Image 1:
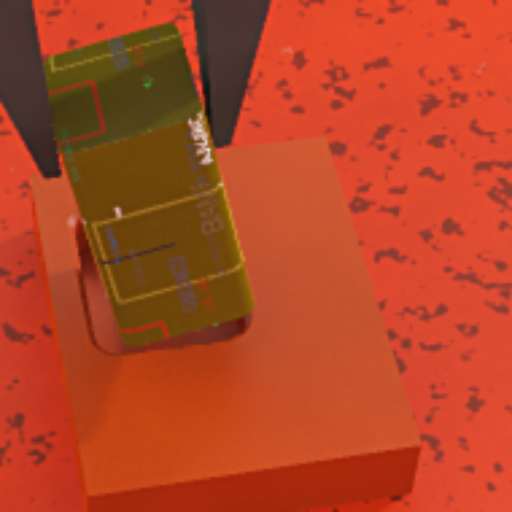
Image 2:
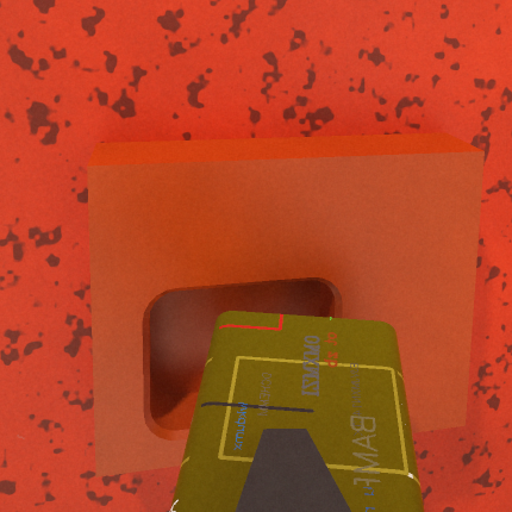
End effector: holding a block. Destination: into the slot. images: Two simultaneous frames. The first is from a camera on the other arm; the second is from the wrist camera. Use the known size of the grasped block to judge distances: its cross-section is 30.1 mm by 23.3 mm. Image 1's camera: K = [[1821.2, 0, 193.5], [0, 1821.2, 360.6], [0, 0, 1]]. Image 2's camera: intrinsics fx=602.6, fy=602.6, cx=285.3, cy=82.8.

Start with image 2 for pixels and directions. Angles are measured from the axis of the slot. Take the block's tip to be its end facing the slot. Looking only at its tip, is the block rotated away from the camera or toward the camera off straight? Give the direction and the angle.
Toward the camera, 7°

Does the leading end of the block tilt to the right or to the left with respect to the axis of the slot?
Right

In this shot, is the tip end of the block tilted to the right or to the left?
It's tilted to the right.

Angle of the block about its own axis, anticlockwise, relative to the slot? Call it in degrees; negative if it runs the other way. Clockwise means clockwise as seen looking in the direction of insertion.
0
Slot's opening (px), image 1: (158, 269)
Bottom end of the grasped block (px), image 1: (177, 278)
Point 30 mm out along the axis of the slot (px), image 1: (158, 156)
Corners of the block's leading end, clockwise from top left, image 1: (102, 246), (226, 210), (258, 312), (123, 350)
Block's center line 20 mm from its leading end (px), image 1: (150, 186)
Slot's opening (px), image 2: (245, 358)
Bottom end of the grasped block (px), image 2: (303, 371)
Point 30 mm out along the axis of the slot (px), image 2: (277, 491)
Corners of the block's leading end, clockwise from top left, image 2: (215, 309), (398, 322), (385, 429), (215, 416)
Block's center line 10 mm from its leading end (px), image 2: (301, 421)
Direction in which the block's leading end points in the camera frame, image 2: [0.06, -0.33, 0.94]
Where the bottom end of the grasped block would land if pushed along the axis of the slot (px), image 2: (292, 344)
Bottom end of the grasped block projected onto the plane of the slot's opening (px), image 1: (176, 306)

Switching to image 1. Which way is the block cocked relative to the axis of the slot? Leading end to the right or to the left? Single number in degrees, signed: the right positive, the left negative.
14

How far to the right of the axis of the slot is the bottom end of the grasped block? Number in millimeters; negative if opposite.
3.3

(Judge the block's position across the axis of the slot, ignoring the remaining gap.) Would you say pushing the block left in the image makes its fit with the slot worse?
No
